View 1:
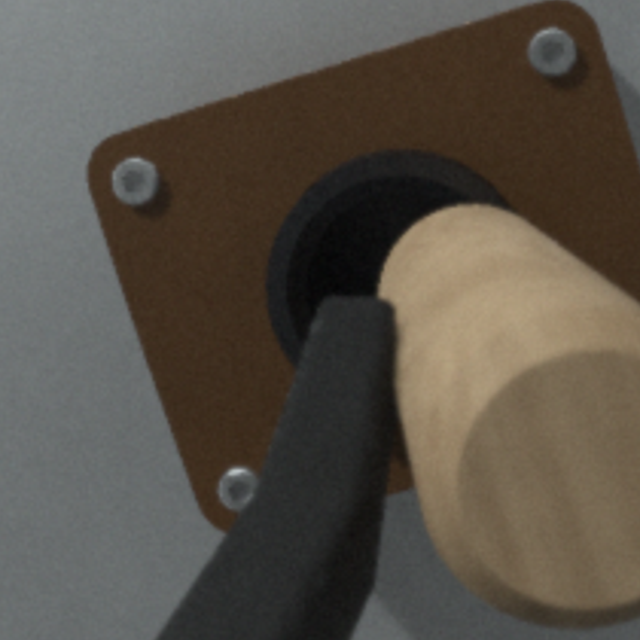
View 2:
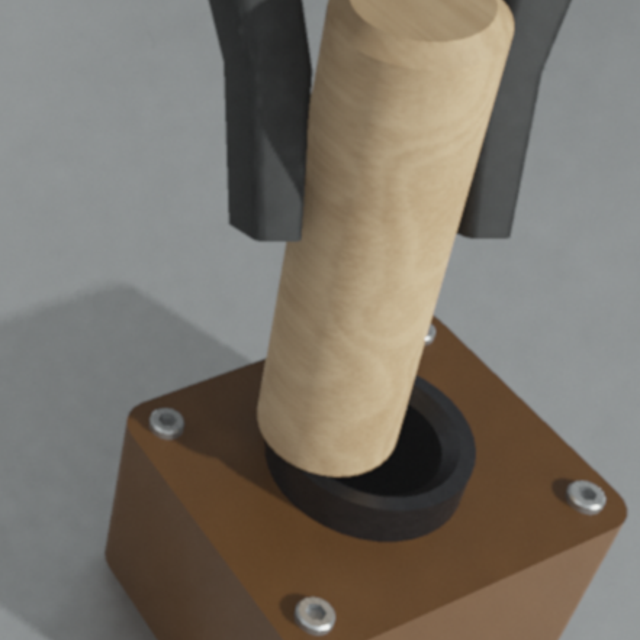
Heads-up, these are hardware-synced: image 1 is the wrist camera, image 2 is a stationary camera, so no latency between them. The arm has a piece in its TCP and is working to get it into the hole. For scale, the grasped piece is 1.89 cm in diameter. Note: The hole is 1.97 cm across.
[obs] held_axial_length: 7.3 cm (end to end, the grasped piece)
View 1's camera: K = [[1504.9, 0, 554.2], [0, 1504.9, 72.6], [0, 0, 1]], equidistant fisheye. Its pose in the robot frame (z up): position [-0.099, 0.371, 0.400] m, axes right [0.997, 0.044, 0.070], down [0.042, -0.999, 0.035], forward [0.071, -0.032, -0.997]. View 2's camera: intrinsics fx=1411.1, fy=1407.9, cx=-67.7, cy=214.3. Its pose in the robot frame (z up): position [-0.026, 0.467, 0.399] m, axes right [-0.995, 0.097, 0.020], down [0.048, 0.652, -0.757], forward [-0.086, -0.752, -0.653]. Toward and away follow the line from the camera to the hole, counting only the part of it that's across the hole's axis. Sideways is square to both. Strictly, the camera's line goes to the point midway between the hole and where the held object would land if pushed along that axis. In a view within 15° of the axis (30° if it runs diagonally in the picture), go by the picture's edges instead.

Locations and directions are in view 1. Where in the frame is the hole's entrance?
(400, 290)
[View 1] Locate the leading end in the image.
(470, 295)
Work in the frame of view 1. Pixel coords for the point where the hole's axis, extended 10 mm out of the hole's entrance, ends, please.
(397, 308)
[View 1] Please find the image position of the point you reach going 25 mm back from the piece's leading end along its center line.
(497, 336)
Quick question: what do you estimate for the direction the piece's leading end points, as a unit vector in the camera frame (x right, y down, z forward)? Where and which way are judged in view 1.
[-0.15, 0.00, 0.99]
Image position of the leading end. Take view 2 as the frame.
(324, 429)
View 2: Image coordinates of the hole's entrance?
(373, 430)
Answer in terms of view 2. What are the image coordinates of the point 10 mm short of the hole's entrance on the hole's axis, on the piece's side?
(390, 382)
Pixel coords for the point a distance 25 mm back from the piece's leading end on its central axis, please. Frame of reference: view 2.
(352, 307)
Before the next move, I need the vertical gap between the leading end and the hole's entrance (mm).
1 mm
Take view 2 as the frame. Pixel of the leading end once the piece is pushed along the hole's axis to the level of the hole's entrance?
(323, 432)
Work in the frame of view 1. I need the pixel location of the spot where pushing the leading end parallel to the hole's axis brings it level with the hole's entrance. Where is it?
(470, 294)
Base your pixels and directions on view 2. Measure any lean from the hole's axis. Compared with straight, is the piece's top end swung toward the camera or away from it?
The top end is swung toward the camera.
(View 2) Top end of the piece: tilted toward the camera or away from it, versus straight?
Toward
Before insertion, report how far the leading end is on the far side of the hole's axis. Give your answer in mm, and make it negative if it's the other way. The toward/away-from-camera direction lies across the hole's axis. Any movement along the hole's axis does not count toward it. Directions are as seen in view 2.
-4
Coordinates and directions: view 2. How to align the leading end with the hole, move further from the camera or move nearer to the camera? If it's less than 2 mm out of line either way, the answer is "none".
further
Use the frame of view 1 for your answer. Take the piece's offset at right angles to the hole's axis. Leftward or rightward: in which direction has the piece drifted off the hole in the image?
Rightward
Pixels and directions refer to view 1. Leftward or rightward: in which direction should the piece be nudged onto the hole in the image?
Leftward
